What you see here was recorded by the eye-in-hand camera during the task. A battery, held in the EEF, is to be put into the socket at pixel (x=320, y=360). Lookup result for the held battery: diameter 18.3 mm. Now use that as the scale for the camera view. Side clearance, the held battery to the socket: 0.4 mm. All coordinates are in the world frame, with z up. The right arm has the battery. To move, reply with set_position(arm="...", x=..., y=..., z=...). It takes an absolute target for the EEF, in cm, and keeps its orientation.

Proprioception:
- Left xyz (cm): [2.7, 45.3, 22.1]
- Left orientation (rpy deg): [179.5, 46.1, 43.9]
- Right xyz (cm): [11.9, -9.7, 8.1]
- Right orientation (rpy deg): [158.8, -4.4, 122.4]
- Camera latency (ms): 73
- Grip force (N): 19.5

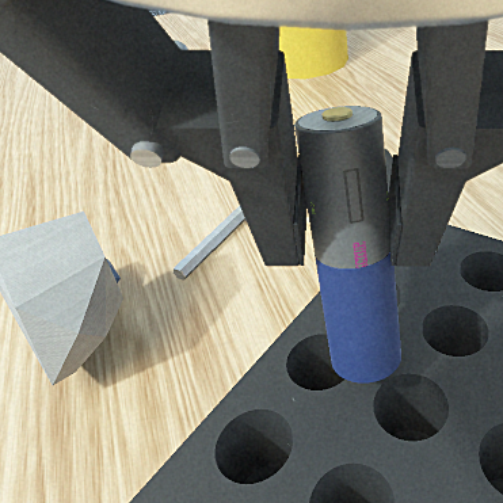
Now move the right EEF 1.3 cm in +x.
set_position(arm="right", x=13.2, y=-9.7, z=8.1)
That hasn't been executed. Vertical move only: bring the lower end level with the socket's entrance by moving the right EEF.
set_position(arm="right", x=11.9, y=-9.7, z=7.3)
